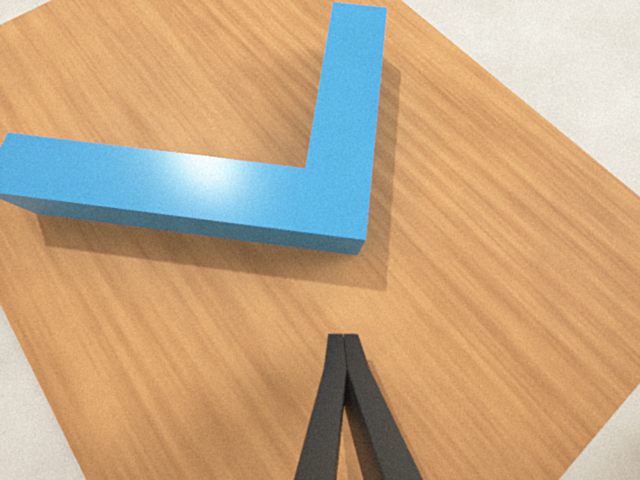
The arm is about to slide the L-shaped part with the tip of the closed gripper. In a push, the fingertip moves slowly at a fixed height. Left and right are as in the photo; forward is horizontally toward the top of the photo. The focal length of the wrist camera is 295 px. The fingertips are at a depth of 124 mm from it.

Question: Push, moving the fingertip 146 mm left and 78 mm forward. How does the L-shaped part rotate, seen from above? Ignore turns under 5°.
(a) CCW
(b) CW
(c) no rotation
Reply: b

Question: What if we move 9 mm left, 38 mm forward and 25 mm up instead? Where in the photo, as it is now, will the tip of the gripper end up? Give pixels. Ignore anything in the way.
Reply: (321, 251)

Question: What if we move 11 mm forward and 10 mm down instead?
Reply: (340, 326)

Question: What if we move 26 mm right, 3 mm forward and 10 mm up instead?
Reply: (411, 348)

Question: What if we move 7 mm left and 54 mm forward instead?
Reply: (325, 232)

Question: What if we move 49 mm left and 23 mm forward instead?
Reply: (230, 297)

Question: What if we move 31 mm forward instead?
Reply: (340, 279)
